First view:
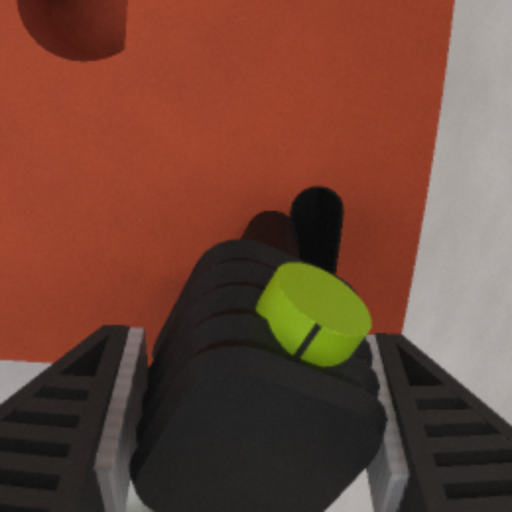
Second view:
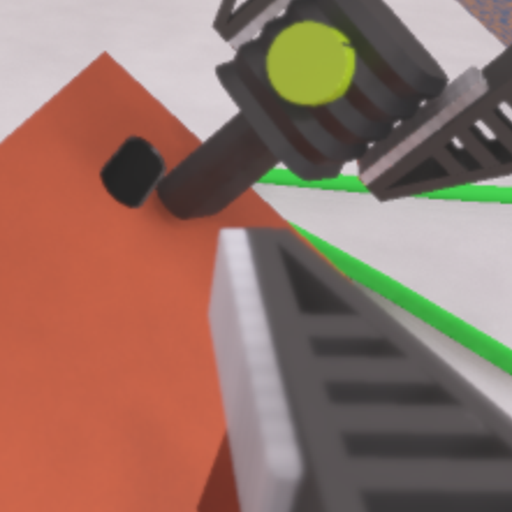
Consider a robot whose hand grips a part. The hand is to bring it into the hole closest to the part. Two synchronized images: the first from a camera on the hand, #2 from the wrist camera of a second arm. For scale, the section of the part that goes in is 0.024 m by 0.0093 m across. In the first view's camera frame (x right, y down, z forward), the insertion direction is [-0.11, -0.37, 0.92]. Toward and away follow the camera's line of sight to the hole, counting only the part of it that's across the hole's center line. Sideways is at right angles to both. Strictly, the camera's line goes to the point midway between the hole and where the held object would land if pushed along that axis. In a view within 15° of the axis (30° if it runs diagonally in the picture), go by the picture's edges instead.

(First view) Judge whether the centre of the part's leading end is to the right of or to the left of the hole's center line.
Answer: Left

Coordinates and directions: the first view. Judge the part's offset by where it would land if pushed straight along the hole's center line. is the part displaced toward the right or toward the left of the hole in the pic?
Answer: toward the left

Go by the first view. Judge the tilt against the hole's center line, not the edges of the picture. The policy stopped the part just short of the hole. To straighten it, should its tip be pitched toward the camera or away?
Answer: Its tip should be pitched away from the camera.

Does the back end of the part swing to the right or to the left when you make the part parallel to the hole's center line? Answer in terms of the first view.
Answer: Right

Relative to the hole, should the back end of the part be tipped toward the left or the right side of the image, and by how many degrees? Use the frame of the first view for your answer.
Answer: Toward the right side, 6.7 degrees

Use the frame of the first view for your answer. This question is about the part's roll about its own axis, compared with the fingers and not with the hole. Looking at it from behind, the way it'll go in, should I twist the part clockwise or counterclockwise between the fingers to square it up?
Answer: counterclockwise

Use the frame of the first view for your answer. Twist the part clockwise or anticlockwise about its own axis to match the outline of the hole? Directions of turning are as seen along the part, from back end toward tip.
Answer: Anticlockwise

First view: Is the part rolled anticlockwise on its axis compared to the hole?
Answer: No
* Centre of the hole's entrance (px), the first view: (313, 247)
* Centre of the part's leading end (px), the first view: (254, 259)
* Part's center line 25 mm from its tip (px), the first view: (253, 337)
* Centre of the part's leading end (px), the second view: (186, 200)
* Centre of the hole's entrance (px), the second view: (134, 170)
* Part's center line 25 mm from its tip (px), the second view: (279, 122)
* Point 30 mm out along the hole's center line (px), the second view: (232, 72)
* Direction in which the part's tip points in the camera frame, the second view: [-0.68, 0.64, 0.36]
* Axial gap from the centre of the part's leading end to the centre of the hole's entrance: 2.0 mm
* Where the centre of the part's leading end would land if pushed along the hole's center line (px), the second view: (180, 205)
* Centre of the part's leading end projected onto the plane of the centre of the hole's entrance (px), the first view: (253, 255)

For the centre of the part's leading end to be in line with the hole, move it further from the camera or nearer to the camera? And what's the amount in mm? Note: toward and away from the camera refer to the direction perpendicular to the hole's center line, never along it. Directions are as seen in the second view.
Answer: 3.4 mm nearer

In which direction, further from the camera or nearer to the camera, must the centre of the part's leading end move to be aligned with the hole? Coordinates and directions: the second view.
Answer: Nearer
